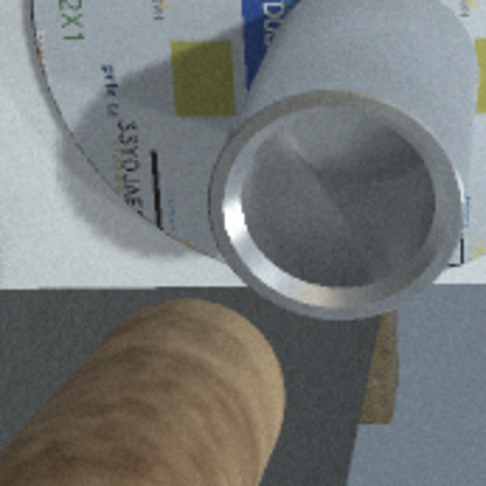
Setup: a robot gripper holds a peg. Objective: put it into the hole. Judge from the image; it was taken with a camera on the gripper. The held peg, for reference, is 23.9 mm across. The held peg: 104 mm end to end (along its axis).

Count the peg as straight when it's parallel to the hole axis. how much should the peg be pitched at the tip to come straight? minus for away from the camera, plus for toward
+18°
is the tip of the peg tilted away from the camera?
yes
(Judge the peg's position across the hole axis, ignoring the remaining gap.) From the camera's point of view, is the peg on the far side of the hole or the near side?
The far side
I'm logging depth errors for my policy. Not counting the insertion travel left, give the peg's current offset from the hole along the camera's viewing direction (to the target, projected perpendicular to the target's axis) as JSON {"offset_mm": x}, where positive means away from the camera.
{"offset_mm": 8.3}
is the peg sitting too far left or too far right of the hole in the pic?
too far left
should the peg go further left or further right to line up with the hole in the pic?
further right
